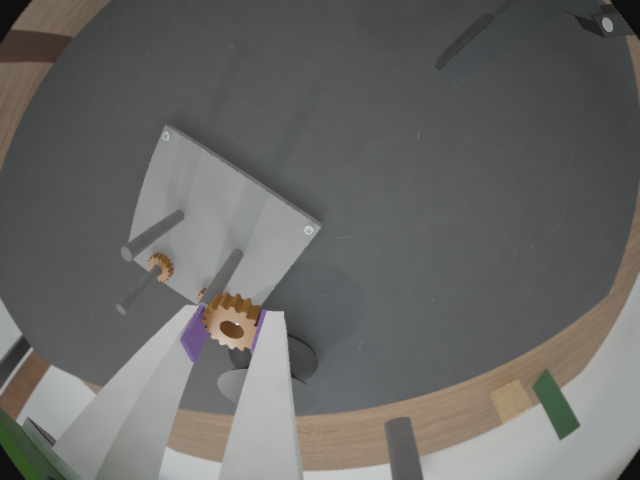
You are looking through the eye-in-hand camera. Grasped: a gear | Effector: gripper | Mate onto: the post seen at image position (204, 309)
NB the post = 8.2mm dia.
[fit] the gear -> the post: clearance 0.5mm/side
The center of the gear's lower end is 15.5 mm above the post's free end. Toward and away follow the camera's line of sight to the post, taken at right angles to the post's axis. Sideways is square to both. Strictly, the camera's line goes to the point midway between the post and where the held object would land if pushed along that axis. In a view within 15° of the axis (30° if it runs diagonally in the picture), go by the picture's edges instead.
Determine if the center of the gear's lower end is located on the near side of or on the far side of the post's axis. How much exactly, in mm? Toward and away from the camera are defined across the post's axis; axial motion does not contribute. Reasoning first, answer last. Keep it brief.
Leading end at (237, 316), post at (204, 309)
Gap along the axis ≈ 15.5 mm
Pushed straight on, it lands at (247, 291)
Its miss has a component of 36.3 px to the near side
Scale that way ≈ 1.53 px/mm
Offset = 36.3 / 1.53 = 23.7 mm
So: Near side, 23.7 mm
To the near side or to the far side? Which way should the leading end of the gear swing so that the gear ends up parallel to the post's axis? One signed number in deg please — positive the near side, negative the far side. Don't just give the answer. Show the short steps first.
Leading end at (237, 316)
10 mm back along its center line: (229, 335)
If it were straight, that would be at (229, 335)
The difference has a component of 0.0 px to the far side
At about 1.74 px/mm, that's 0.0 / 1.74 = 0.0 mm
Its tail end leans asin(0.0 / 10) = 0° that way
So: 0
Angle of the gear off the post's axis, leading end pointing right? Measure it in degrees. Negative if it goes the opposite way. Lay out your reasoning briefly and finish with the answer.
Leading end at (237, 316)
10 mm back along its center line: (229, 335)
If it were straight, that would be at (229, 335)
The difference has a component of 0.0 px right
At about 2.95 px/mm, that's 0.0 / 2.95 = 0.0 mm
Its tail end leans asin(0.0 / 10) = 0° that way
So: 0
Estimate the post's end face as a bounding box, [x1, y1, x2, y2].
[196, 302, 212, 315]
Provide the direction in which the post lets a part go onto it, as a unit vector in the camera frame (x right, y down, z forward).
[0.00, -0.43, 0.90]
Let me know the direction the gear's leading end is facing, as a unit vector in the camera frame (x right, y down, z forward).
[0.00, -0.43, 0.90]
